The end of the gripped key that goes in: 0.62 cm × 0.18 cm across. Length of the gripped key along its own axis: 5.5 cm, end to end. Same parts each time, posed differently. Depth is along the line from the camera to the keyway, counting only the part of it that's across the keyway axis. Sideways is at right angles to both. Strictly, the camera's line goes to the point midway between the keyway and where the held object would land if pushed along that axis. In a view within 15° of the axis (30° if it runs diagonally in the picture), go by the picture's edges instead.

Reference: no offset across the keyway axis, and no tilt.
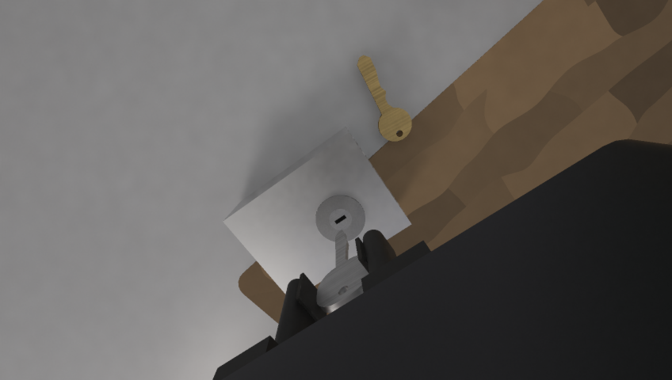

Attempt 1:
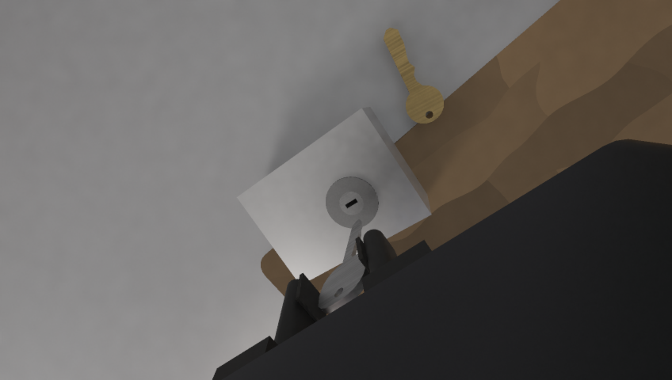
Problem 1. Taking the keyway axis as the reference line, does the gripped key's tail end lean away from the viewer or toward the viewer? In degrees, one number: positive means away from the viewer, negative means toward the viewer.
7

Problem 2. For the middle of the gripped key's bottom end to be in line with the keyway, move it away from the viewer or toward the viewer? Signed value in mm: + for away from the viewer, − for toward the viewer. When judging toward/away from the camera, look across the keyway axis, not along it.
-3.7

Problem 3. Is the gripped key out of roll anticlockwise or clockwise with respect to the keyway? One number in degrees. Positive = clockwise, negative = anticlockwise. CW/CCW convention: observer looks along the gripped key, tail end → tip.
-7
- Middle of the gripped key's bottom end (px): [359, 221]

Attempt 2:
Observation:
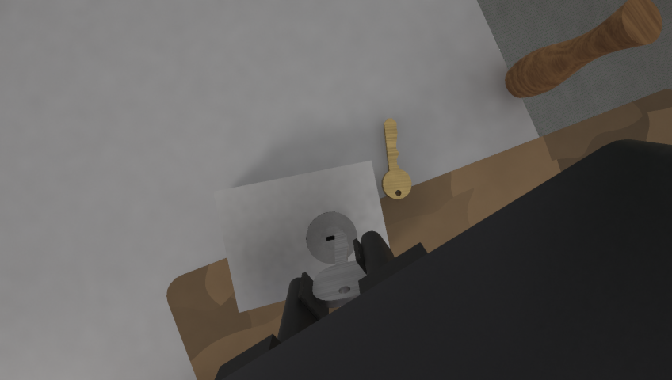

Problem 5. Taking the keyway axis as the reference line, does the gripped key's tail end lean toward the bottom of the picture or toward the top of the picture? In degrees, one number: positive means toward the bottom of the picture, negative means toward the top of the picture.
18

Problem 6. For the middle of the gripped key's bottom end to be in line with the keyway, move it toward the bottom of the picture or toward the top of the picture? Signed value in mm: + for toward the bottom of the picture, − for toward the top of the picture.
3.7

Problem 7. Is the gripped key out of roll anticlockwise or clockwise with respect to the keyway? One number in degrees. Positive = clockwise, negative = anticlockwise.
-4
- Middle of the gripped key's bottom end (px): [341, 232]
